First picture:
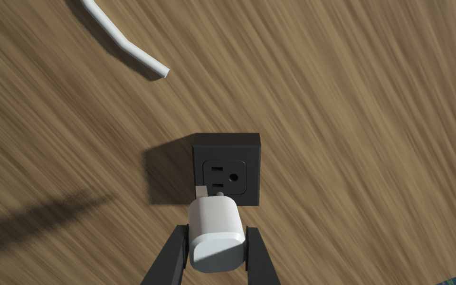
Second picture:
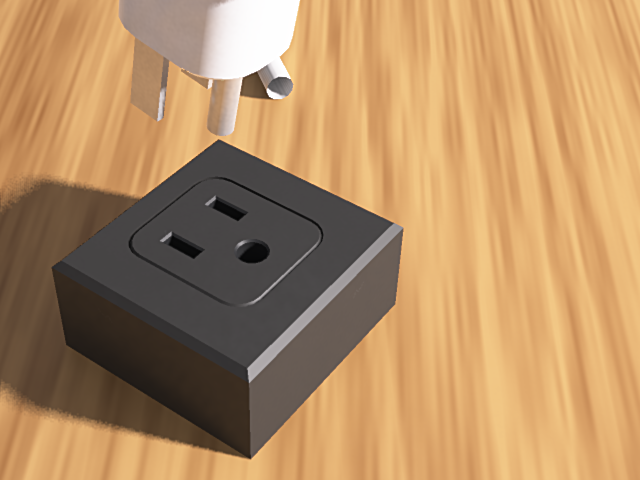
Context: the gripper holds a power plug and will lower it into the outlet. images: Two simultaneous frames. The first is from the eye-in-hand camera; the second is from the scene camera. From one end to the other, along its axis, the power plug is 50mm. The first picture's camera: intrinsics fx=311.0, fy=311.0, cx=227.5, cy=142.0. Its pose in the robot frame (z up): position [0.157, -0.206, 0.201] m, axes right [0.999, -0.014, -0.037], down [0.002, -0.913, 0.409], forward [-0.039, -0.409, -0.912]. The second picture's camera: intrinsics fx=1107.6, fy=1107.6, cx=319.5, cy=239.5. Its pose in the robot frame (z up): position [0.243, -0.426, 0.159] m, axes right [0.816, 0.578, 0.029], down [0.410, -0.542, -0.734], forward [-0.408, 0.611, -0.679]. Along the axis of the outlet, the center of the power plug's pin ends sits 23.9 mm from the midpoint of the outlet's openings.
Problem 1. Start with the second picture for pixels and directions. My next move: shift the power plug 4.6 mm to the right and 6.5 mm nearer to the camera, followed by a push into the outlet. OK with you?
Not yet. Tilt the power plug's back end 8 degrees to the left and 6 degrees further from the camera, pivoting on its leading end. Then make that move, and slide it straight in.
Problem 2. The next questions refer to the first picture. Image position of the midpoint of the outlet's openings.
[224, 177]
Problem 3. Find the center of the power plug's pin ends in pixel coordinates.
[209, 195]
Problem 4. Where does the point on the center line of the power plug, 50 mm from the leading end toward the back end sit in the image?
[218, 255]
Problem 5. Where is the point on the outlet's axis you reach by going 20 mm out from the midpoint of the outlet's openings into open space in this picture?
[223, 194]
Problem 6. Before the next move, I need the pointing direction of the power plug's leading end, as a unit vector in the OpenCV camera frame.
[-0.14, -0.39, 0.91]
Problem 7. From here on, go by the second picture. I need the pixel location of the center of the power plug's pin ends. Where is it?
[194, 110]
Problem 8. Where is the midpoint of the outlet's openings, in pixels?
[226, 237]
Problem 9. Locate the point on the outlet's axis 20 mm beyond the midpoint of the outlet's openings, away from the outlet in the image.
[223, 151]
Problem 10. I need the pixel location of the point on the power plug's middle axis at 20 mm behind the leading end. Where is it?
[206, 16]
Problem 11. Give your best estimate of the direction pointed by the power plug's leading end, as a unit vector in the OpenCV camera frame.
[-0.18, 0.66, 0.73]
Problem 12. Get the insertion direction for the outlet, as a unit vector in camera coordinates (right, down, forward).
[-0.03, 0.73, 0.68]
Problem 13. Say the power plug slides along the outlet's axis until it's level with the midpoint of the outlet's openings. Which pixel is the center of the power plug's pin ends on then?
[200, 215]
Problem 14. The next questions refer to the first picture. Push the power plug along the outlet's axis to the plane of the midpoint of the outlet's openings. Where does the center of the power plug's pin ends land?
[212, 175]
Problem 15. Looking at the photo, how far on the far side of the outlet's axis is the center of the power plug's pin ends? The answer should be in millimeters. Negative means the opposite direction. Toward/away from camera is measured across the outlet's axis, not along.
-0.8
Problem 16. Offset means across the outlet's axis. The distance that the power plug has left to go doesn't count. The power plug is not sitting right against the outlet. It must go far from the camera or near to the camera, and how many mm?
Far from the camera, by 0.8 mm.
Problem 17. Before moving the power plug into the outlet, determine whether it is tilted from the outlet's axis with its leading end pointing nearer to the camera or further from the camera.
further
